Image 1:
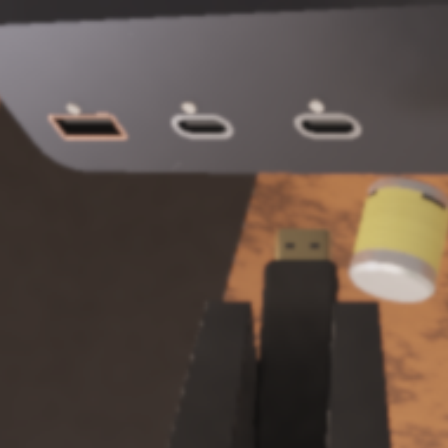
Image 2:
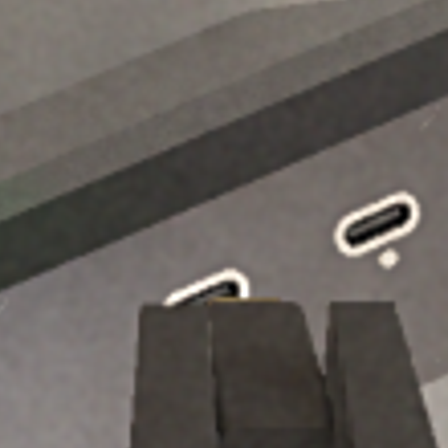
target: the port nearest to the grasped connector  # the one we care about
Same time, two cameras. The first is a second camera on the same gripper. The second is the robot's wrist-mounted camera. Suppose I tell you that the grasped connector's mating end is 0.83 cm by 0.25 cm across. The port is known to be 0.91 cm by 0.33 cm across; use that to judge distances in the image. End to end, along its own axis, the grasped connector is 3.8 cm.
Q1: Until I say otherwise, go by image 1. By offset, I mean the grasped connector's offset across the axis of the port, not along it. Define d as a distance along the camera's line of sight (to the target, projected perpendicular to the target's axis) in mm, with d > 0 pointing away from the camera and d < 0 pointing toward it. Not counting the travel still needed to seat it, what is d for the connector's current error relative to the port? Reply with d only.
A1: 4.3
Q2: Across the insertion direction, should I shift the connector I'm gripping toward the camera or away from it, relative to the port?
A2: I should shift it toward the camera.
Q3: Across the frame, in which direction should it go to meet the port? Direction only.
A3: left
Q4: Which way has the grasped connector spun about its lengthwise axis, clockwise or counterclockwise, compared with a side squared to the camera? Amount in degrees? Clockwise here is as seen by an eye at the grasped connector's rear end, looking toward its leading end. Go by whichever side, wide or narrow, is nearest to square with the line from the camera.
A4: 5° counterclockwise
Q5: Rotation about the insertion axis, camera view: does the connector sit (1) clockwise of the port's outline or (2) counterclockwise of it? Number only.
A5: 1
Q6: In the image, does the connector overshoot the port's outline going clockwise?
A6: Yes.
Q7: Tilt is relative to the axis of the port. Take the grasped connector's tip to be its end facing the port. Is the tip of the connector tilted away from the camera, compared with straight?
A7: Yes
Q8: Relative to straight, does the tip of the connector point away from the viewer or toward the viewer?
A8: away
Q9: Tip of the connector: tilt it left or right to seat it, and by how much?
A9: Right by 16°
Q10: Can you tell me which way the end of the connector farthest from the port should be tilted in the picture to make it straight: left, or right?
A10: Left
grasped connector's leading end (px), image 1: [303, 232]
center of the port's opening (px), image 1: [327, 126]
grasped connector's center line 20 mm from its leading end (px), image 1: [298, 348]
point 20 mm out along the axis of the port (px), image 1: [284, 229]
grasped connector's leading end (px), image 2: [245, 307]
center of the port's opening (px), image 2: [204, 301]
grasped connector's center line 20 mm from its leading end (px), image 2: [260, 379]
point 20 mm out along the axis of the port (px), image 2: [268, 361]
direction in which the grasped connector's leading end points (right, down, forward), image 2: [0.08, -0.29, 0.95]
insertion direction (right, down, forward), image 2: [-0.21, -0.27, 0.94]
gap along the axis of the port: 16.5 mm
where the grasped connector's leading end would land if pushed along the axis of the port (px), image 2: [193, 262]
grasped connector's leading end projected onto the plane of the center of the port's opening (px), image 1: [337, 148]
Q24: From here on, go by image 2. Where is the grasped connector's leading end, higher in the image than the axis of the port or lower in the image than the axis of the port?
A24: higher
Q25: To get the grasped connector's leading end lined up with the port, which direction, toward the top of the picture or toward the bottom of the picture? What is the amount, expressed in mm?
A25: 4.8 mm down
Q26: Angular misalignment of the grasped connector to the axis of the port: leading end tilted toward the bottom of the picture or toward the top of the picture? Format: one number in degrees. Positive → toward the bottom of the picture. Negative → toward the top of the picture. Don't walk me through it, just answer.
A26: -1
